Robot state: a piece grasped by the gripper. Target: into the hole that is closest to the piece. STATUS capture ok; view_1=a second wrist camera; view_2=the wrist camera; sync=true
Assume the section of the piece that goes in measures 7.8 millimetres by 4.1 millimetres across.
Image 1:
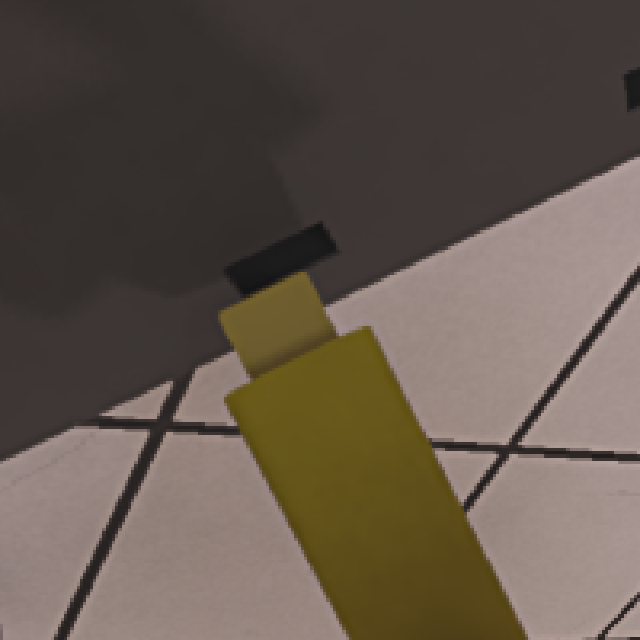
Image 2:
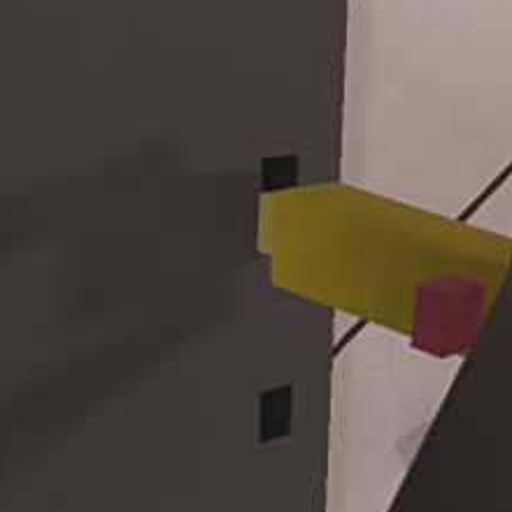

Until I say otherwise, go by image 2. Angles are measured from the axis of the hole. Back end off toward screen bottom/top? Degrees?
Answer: Toward screen top, 9°

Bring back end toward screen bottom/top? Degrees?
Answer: Toward screen bottom, 9°

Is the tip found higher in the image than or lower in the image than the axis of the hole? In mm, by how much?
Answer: 4.2 mm lower

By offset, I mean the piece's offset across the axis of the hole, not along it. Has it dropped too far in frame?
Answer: Yes

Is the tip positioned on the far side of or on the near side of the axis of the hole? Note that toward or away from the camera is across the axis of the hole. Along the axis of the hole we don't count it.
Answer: Near side

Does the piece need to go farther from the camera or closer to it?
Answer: Farther from the camera, by 2.5 mm.

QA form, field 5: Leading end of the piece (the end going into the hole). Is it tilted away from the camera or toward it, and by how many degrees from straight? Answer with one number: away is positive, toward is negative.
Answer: -9°

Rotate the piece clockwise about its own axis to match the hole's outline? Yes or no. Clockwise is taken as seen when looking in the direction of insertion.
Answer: No
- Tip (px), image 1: (264, 299)
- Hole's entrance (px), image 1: (281, 261)
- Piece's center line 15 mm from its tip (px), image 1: (353, 472)
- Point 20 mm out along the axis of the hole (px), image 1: (375, 475)
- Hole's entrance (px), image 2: (280, 188)
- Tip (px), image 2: (269, 219)
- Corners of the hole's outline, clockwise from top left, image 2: (263, 159), (297, 155), (296, 216), (262, 222)
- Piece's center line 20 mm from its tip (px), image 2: (389, 262)
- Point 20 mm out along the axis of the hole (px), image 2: (369, 240)
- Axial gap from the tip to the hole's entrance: 4.8 mm
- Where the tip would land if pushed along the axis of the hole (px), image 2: (249, 207)
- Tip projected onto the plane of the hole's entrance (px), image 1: (241, 246)

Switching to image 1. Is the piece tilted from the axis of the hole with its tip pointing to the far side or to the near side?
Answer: Near side

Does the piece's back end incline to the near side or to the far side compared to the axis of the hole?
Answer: Far side
